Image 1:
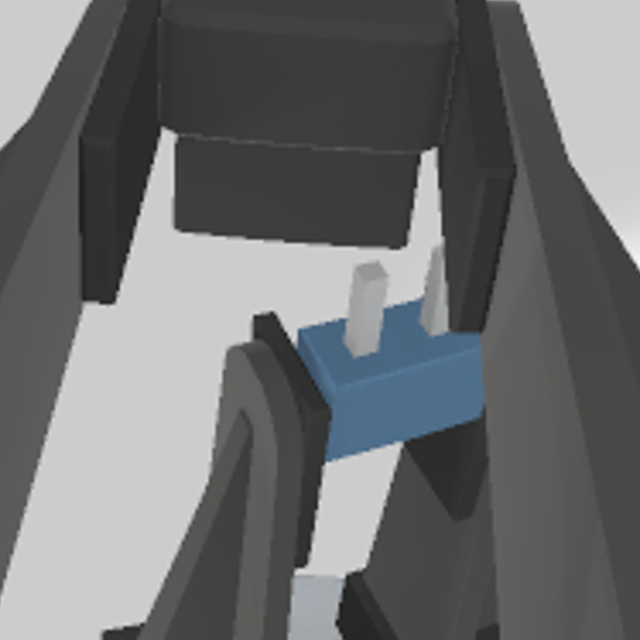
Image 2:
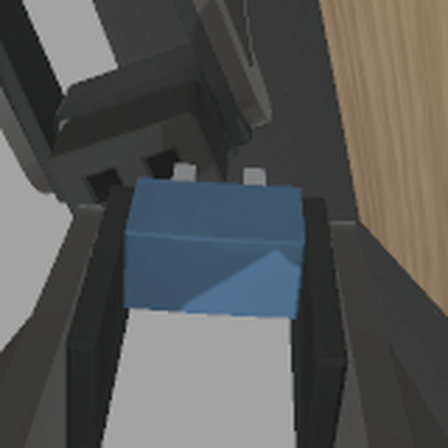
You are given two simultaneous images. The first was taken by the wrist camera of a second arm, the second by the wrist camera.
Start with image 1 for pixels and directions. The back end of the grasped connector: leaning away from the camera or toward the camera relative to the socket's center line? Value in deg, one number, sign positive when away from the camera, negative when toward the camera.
0.0
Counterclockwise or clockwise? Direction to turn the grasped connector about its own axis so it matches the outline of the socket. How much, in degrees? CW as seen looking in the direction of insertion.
counterclockwise, 24.7°
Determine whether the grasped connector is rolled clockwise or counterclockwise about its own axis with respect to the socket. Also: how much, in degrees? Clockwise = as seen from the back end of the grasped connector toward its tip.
clockwise, 24.7°
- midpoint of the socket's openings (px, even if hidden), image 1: [293, 202]
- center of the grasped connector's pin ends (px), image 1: [411, 261]
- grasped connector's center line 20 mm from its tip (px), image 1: [387, 397]
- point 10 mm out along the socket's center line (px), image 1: [285, 280]
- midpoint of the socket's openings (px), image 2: [135, 178]
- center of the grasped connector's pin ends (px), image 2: [219, 175]
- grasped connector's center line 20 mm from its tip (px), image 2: [213, 264]
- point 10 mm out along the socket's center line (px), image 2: [126, 216]
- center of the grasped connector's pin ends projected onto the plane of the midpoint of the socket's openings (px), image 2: [221, 151]
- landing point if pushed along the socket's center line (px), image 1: [420, 208]
